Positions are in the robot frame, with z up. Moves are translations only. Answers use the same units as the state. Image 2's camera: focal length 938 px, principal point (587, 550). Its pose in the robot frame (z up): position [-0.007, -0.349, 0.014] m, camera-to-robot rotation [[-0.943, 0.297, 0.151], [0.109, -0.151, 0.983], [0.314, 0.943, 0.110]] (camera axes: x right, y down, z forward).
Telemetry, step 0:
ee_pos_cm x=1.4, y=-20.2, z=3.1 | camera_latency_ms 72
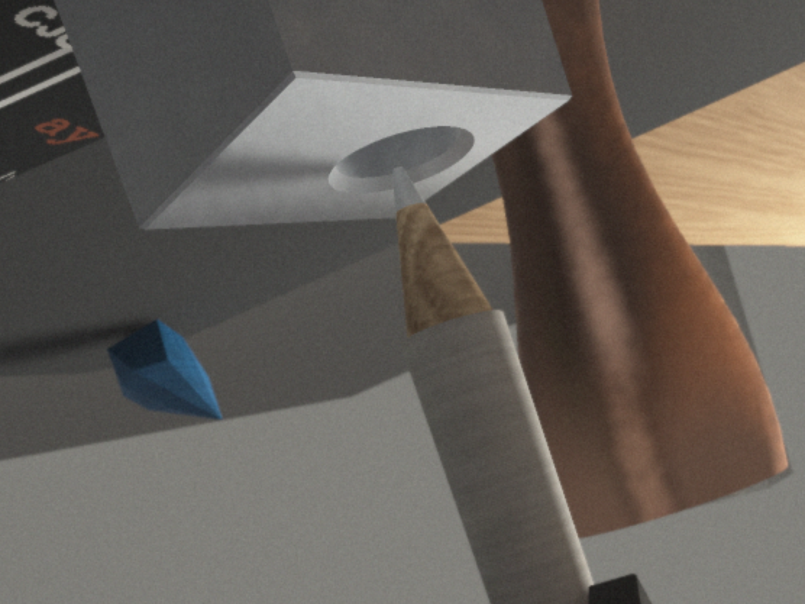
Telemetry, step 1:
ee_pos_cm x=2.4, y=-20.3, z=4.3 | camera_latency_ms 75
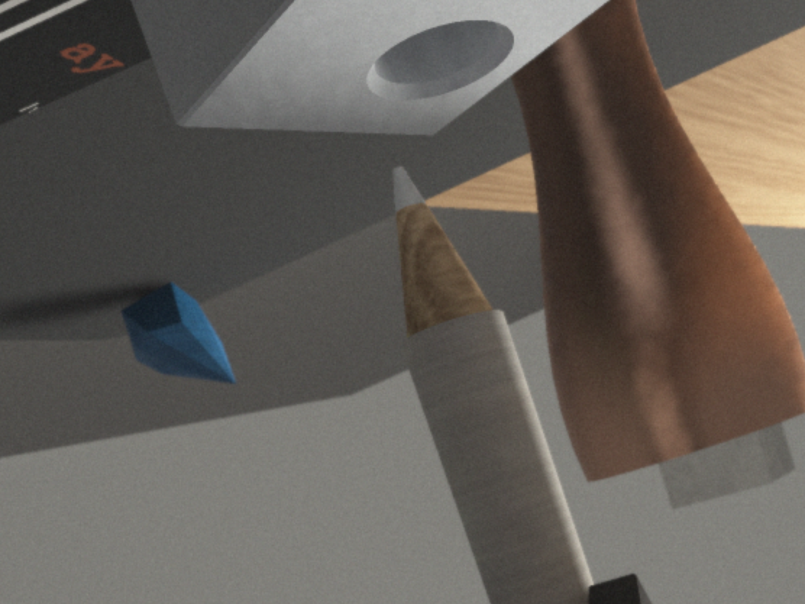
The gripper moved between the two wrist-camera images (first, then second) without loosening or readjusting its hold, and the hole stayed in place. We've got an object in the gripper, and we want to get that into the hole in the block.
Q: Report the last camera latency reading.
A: 75 ms
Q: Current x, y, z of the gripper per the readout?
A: x=2.4, y=-20.3, z=4.3
